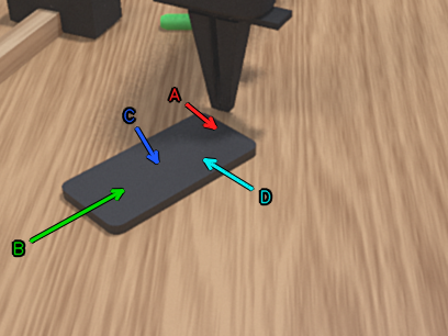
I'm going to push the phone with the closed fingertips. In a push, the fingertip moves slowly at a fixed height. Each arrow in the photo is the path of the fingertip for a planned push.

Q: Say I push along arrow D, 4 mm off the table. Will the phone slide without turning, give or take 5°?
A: No
